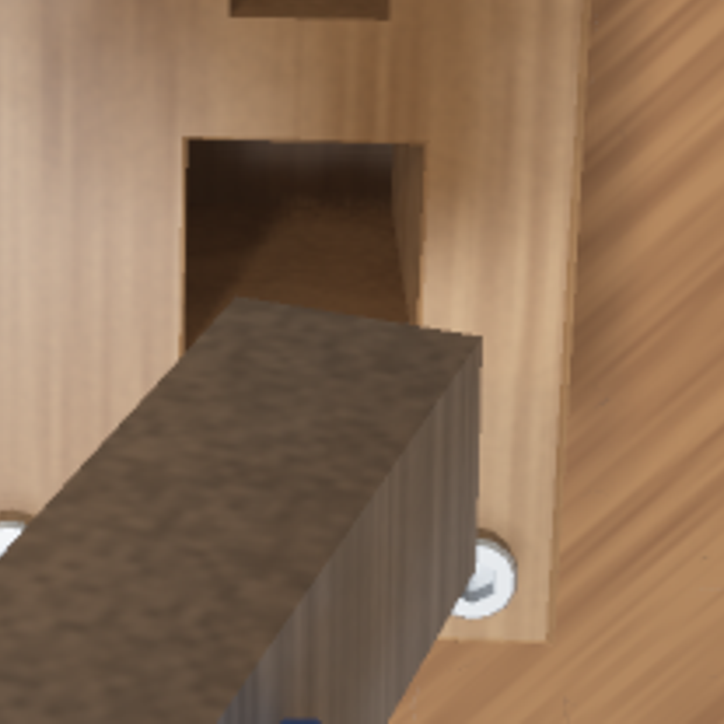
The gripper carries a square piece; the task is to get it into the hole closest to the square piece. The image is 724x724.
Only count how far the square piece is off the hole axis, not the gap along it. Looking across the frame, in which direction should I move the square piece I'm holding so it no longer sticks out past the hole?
To the left.

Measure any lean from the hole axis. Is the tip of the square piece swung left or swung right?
It's swung right.
